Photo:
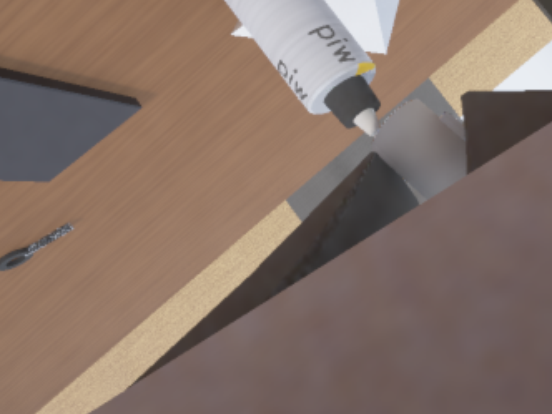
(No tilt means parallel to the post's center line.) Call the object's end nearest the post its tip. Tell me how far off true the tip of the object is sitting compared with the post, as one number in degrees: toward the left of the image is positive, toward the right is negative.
10°

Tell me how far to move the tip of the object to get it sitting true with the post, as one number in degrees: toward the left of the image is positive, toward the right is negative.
-10°

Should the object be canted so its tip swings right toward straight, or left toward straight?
Right

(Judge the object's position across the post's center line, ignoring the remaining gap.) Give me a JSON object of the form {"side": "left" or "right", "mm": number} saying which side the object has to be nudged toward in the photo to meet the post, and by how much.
{"side": "left", "mm": 4}

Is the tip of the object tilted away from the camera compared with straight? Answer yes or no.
yes

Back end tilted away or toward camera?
toward
